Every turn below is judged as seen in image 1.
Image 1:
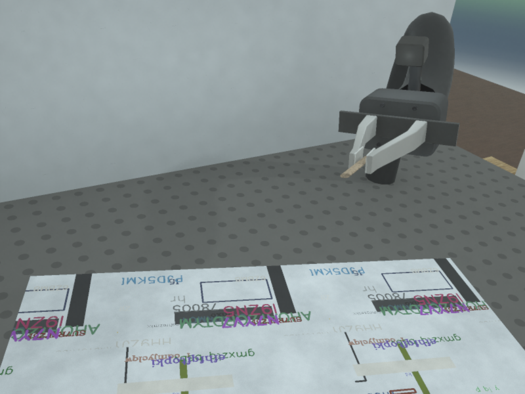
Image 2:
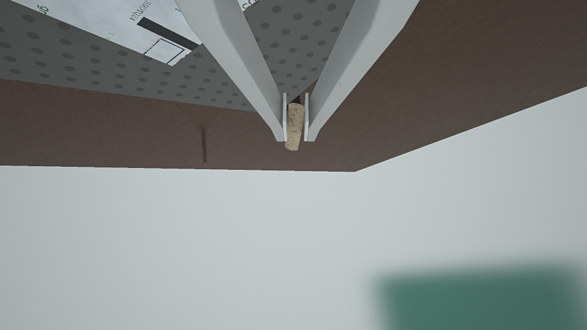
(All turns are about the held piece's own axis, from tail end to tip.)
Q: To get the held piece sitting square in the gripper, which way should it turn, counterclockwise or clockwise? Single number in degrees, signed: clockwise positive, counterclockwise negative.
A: 15
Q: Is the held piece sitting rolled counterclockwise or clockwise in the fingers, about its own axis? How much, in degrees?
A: Counterclockwise, 15 degrees
